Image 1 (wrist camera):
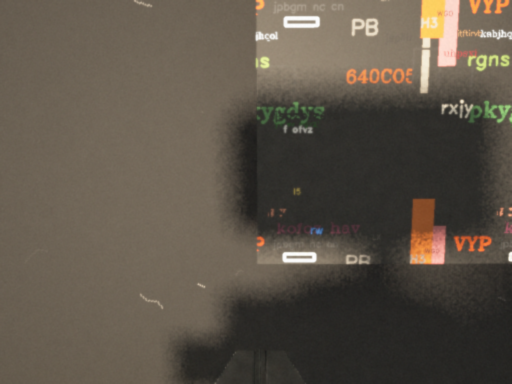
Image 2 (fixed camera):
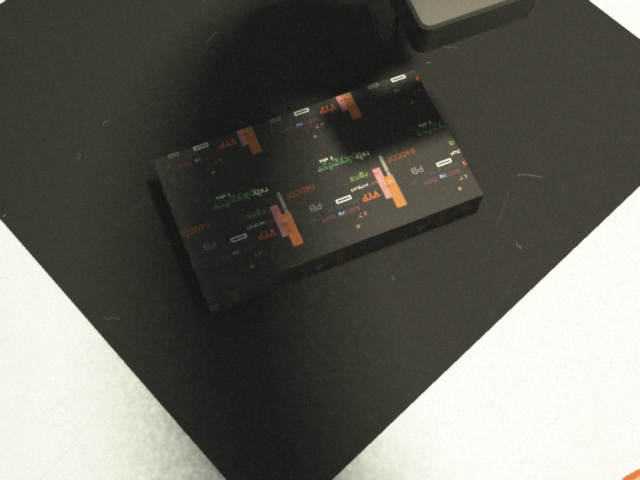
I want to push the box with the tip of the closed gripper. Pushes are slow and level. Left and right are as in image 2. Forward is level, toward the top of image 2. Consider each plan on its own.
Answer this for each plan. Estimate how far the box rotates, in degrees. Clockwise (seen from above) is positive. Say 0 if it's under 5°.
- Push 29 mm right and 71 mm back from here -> 21
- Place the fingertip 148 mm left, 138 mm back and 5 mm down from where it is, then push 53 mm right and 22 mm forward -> 0
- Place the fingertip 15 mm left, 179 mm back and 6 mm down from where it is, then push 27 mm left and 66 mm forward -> 0
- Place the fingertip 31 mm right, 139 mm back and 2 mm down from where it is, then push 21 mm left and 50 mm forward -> -20
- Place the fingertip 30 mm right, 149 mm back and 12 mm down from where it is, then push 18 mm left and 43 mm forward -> -13
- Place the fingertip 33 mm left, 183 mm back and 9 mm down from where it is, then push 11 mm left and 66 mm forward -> 0
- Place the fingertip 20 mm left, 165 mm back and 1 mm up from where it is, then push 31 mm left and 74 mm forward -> 0
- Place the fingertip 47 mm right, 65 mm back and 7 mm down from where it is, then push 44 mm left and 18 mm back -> 0
